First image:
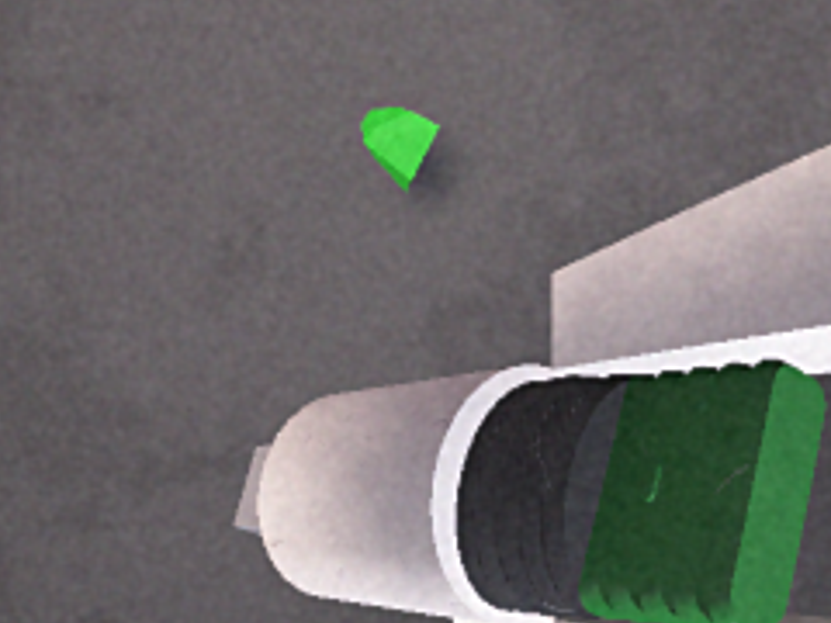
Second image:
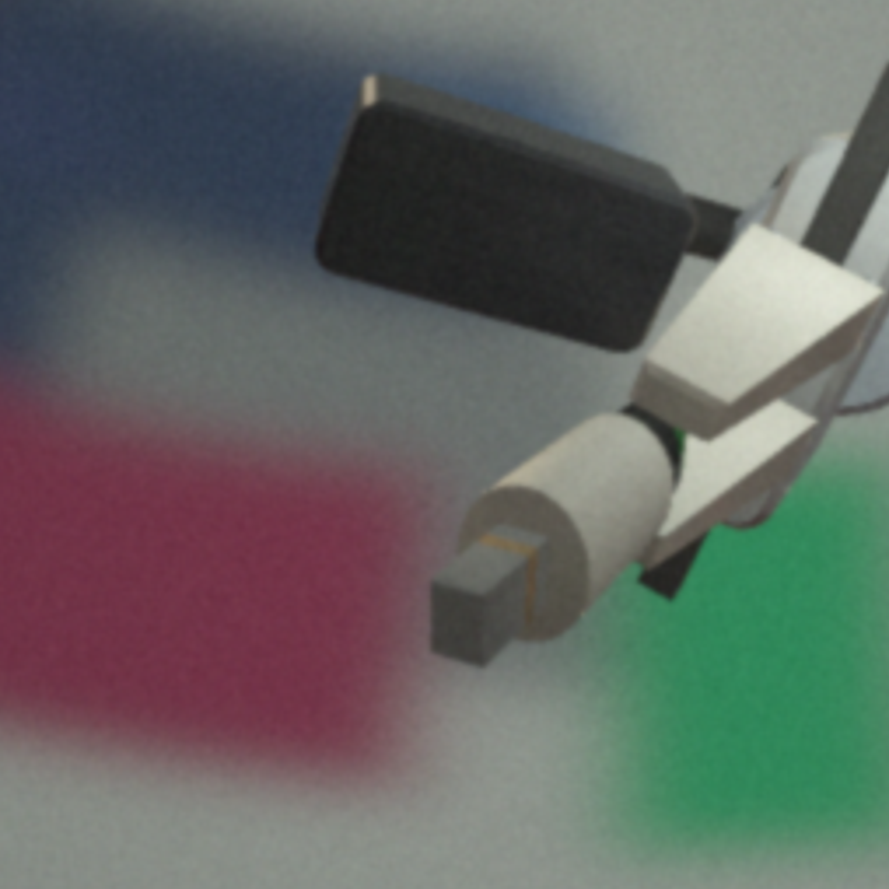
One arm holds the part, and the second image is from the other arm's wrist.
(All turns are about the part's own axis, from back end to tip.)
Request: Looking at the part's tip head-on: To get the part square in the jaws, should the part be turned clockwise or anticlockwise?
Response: Clockwise
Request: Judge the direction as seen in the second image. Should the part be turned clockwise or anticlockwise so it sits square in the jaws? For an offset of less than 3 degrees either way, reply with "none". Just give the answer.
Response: Clockwise
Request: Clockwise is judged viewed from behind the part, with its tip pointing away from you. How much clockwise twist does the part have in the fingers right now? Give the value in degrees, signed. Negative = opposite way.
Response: +17.9
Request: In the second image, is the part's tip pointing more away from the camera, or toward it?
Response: Toward
